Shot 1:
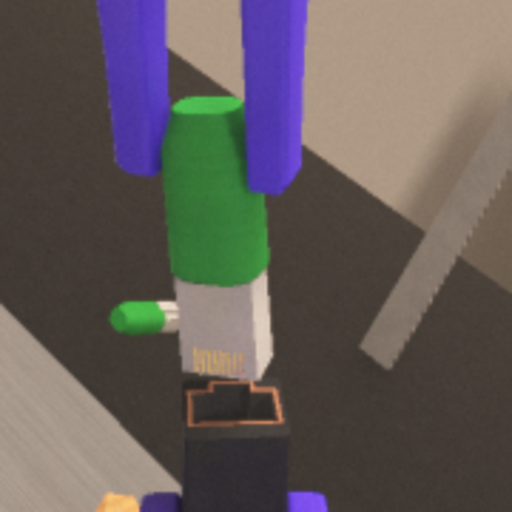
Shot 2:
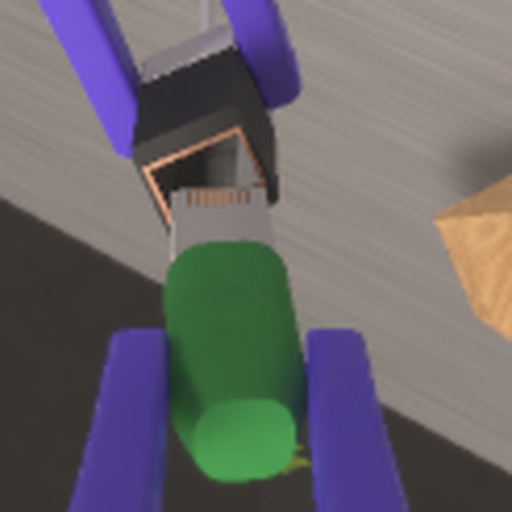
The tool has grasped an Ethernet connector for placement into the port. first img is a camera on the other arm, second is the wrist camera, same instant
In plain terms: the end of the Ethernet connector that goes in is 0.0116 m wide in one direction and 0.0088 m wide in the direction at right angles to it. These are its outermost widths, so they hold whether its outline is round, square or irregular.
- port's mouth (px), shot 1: (233, 406)
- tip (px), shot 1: (228, 364)
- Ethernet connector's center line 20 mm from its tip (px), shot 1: (217, 234)
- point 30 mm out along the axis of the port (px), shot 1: (235, 208)
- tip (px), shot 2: (217, 213)
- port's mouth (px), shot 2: (204, 175)
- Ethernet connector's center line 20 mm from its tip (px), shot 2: (229, 314)
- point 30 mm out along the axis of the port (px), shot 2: (199, 334)
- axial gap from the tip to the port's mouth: 5 mm
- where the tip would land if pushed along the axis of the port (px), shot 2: (217, 189)
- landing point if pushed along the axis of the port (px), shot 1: (227, 397)
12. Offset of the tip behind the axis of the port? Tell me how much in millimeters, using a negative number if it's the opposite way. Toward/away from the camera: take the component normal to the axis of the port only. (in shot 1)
2
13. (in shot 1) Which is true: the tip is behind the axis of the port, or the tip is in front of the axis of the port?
behind
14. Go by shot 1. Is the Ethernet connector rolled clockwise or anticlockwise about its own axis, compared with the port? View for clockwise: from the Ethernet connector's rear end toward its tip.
clockwise
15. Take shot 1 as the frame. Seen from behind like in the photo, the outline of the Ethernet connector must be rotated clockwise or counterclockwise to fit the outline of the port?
counterclockwise
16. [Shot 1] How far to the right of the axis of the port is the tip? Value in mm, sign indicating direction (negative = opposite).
-1
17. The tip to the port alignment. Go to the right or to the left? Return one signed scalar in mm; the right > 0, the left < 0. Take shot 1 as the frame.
1
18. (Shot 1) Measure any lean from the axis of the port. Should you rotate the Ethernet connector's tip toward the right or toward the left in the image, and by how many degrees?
Toward the left, 4.8°
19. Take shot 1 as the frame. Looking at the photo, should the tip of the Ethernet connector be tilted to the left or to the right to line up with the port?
To the left.
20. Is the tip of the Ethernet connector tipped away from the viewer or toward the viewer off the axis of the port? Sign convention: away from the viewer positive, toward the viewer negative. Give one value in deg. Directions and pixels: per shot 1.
0.2
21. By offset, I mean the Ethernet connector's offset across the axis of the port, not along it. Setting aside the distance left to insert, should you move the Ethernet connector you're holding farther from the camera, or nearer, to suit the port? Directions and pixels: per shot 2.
Nearer
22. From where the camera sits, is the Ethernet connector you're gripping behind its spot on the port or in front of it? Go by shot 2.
Behind
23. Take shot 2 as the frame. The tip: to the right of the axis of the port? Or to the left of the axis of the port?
right
